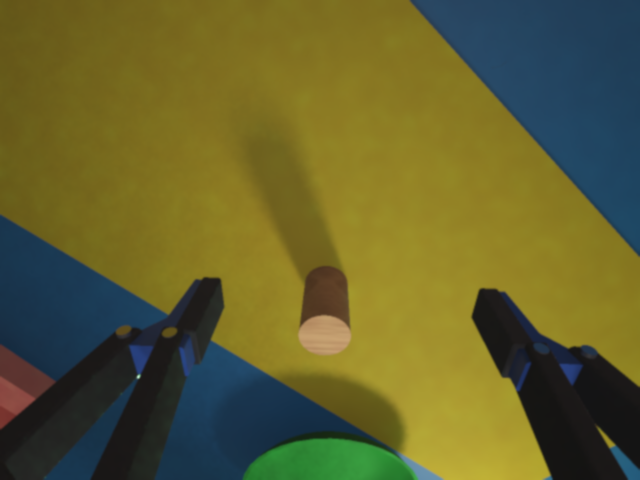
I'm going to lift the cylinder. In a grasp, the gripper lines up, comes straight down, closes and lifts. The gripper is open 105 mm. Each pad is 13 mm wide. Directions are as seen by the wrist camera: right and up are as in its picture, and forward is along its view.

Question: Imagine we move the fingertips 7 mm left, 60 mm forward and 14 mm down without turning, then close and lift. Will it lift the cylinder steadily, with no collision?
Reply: Yes.

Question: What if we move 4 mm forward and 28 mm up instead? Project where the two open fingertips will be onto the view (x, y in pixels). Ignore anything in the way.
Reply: (225, 226) and (470, 235)

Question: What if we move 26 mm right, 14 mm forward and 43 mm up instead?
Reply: (287, 194) and (518, 202)
